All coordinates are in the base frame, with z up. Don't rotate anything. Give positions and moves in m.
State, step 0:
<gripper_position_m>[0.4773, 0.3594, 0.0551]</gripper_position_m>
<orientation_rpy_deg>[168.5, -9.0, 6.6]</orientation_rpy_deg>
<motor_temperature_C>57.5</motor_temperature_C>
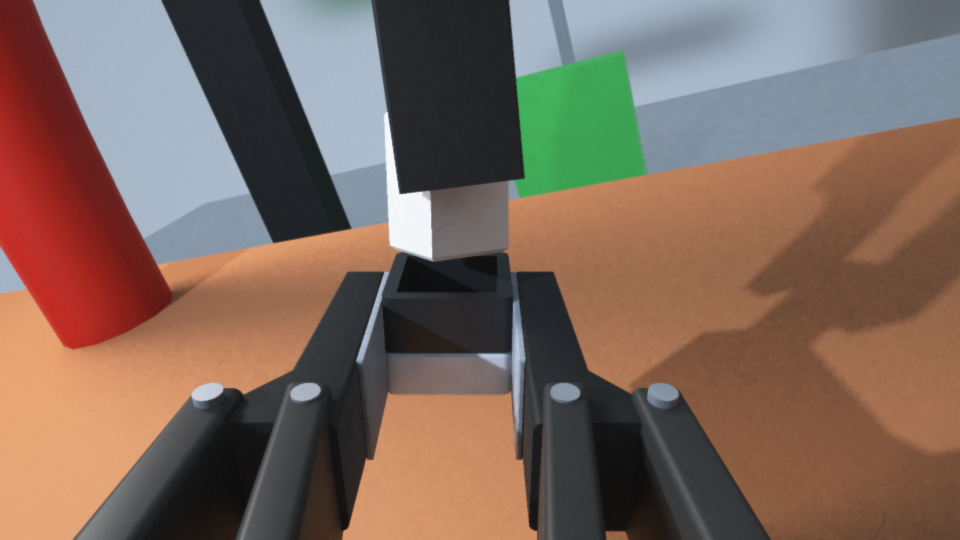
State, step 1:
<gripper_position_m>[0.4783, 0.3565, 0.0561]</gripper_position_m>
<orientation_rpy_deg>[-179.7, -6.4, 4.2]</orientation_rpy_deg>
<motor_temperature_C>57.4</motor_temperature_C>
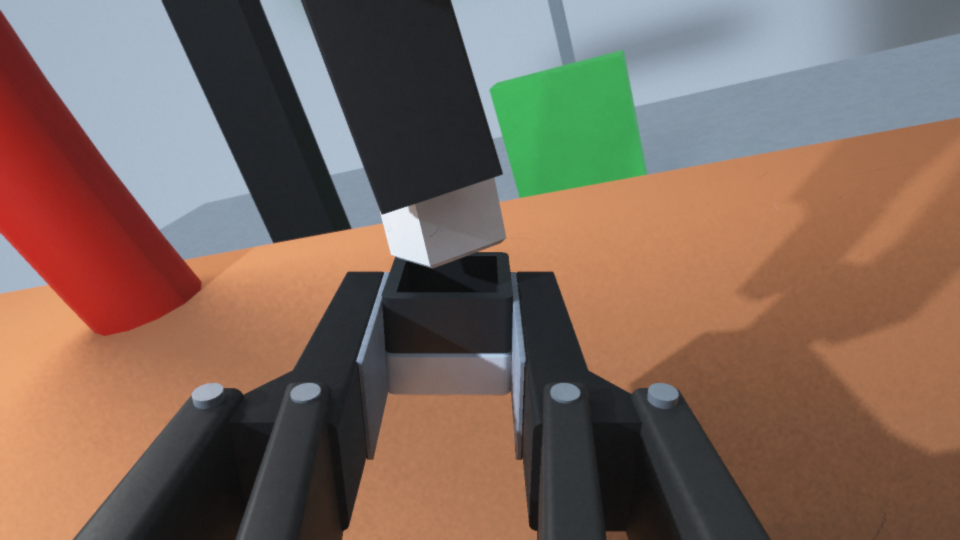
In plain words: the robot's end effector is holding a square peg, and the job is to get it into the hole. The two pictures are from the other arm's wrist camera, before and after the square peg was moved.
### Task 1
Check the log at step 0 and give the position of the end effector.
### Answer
[0.4773, 0.3594, 0.0551]
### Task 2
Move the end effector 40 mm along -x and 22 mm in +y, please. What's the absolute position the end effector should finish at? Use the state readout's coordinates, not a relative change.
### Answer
[0.4383, 0.3785, 0.0561]
